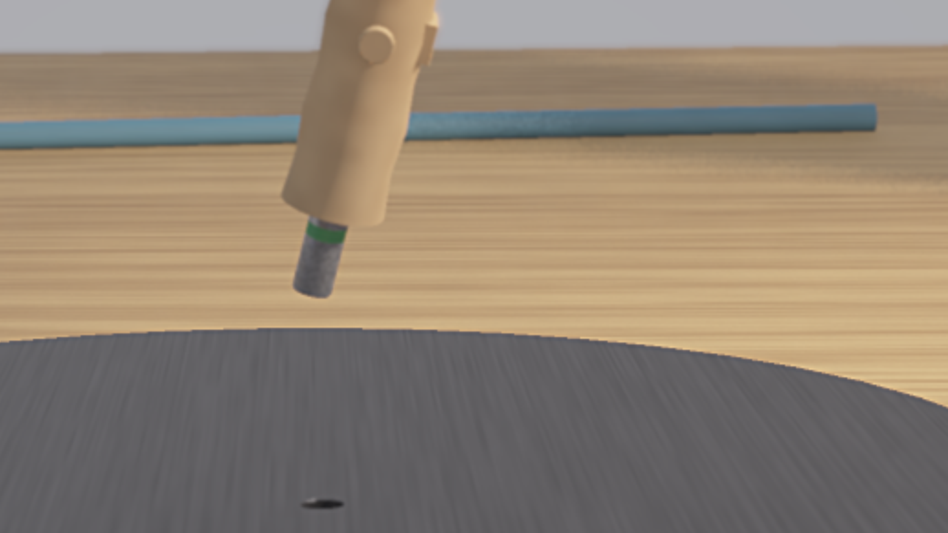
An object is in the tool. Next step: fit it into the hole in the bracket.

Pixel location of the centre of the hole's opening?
[322, 504]
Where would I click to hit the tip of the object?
[311, 290]
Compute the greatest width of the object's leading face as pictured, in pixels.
41
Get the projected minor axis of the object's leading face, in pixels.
13
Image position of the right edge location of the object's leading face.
[331, 295]
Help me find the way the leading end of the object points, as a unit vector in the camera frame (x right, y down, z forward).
[-0.23, 0.89, 0.39]
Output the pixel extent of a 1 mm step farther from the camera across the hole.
2.7
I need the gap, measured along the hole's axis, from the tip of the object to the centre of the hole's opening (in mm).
18.7
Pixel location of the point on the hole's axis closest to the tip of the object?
[318, 292]
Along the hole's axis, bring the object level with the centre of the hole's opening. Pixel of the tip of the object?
[315, 501]
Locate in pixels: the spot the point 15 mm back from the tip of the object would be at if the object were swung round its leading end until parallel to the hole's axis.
[308, 116]
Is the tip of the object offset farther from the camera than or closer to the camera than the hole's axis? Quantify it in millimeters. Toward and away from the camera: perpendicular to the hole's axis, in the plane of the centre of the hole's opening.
1.0 mm farther
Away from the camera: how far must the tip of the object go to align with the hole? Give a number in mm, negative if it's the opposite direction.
-1.0
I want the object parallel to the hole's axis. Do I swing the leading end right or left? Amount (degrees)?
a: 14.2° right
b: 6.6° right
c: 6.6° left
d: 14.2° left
a
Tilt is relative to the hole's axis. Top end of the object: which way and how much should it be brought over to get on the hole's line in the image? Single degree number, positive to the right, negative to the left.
-14.2°
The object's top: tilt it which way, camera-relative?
Away from the camera.
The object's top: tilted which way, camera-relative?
Toward the camera.
